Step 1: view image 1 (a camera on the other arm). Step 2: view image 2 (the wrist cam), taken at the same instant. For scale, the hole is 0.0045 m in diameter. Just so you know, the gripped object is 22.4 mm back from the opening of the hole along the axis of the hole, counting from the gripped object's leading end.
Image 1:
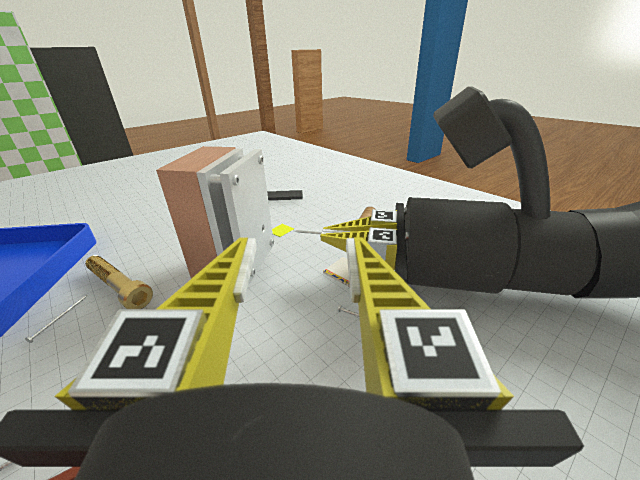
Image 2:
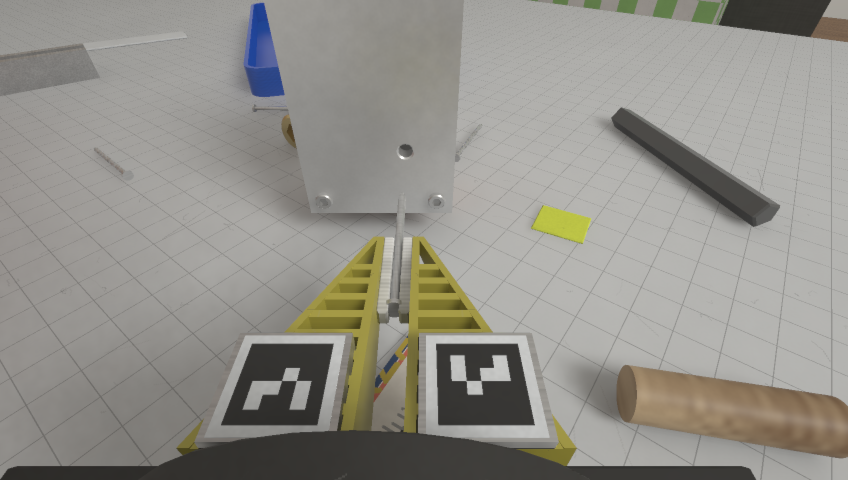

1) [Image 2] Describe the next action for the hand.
It's lined up and straight, so guide it straight in.
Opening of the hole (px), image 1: [263, 228]
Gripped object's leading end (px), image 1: [293, 230]
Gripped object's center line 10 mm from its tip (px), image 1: [307, 232]
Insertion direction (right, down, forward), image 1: [-0.98, -0.08, 0.19]
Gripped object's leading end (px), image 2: [402, 191]
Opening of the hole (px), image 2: [405, 151]
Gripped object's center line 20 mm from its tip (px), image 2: [399, 240]
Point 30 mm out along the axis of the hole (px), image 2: [401, 208]
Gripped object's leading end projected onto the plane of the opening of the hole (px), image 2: [405, 151]
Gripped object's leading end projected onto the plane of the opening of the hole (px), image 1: [263, 228]

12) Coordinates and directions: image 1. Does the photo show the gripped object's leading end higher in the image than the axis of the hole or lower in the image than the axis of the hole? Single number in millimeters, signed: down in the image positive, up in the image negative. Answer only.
0

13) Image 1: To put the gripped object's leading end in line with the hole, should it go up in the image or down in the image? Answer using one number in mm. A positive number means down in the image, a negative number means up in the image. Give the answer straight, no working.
0
